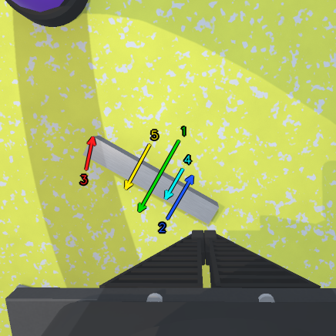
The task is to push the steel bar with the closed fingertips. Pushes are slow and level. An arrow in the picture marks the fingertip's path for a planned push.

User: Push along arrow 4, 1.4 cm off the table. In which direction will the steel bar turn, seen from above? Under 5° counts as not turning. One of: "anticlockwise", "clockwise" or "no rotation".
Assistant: clockwise
